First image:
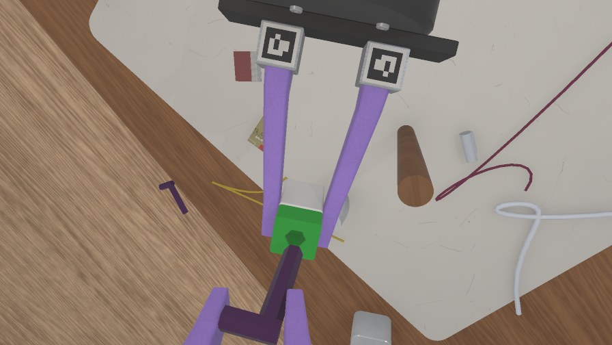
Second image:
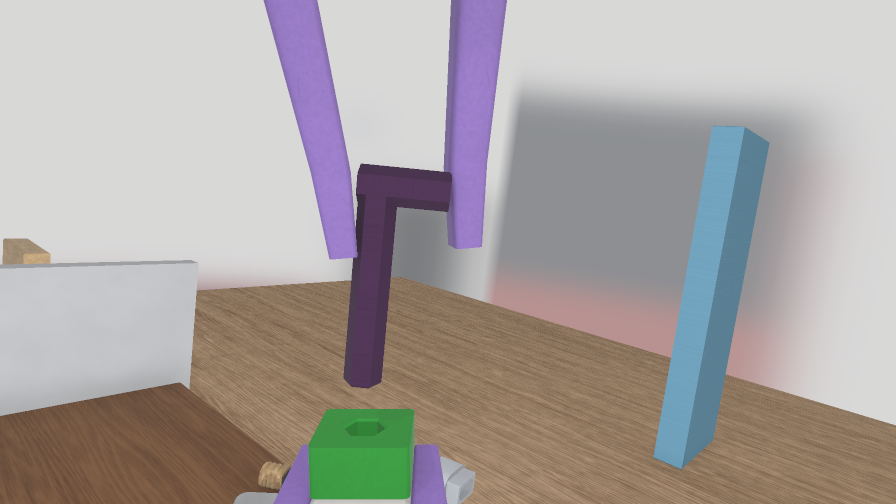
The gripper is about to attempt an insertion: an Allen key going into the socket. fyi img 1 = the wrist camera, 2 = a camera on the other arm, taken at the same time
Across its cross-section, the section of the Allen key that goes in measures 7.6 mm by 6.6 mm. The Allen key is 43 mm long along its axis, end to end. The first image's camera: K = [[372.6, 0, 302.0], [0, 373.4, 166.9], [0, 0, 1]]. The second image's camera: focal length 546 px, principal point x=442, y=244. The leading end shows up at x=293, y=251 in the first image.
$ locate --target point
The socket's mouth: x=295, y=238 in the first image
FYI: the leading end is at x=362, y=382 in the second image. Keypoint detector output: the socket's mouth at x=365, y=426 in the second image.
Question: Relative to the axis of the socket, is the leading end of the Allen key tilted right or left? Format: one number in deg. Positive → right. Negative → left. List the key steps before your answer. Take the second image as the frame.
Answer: Leading end at x=362, y=382
30 mm back along its center line: x=374, y=233
If it were straight, that would be at x=359, y=232
The difference has a component of 15.1 px right
At about 5.21 px/mm, that's 15.1 / 5.21 = 2.9 mm
Its back end leans asin(2.9 / 30) = 6° that way, so its leading end points left
=> -6
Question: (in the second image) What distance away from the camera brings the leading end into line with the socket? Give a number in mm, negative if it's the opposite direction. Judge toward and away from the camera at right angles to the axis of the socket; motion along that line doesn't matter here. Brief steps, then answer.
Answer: The second image: leading end at x=362, y=382, socket at x=365, y=426
The first image: leading end at x=293, y=251, socket at x=295, y=238
Let g be the gap along the axis, d the offset away from the second image's camera, and s the offset to the right in the second image
s ≈ -0.4 mm
In the second image it looks 8.4 mm out along the axis: 0.91 g + 0.41 d = 8.4
In the first image it looks 4.9 mm out along the axis: 0.57 g + 0.81 d + 0.11 s = 4.9
Solving: g = 9.5 mm, d = -0.6 mm
=> 0.6
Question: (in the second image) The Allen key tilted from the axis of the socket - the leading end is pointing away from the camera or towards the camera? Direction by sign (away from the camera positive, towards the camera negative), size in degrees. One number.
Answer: 1
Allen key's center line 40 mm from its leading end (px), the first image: x=265, y=332
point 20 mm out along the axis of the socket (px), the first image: x=289, y=270
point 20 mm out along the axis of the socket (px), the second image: x=363, y=330
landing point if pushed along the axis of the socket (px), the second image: x=362, y=428
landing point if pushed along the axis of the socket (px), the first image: x=296, y=237
